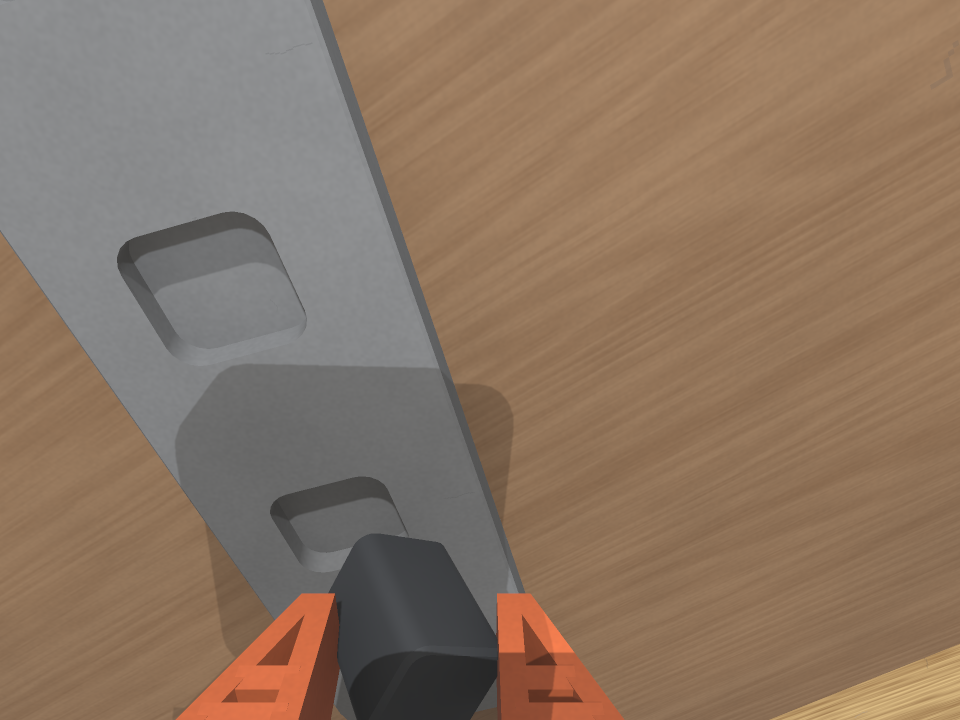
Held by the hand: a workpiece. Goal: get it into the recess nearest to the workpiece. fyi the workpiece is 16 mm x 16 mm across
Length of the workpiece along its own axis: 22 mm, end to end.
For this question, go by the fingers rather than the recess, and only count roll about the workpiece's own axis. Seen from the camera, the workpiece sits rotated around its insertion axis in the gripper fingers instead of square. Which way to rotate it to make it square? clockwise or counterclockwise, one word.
counterclockwise
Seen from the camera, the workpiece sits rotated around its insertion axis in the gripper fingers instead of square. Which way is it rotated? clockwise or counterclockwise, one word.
clockwise
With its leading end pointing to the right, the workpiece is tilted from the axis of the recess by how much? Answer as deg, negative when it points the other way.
-19
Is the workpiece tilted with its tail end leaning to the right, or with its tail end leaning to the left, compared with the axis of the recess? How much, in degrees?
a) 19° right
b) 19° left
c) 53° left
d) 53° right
a
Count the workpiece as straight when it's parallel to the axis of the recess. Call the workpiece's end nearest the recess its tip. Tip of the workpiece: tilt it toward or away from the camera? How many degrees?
Toward, 7°
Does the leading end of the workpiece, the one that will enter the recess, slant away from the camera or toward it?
away
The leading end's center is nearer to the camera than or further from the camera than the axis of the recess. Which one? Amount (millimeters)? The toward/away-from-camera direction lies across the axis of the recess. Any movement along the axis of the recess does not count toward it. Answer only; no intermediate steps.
3 mm further
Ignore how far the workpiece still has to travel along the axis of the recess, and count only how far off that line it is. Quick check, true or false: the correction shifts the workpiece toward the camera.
True
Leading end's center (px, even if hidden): [383, 576]
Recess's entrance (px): [341, 526]
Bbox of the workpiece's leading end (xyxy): [320, 532, 443, 615]
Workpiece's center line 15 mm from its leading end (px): [418, 653]
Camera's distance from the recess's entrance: 11.2 cm
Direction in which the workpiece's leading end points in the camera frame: [-0.42, -0.44, 0.79]
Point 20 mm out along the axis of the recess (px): [330, 640]
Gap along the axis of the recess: 7 mm
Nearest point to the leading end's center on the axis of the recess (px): [338, 564]
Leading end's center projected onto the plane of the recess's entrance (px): [384, 539]
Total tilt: 20°
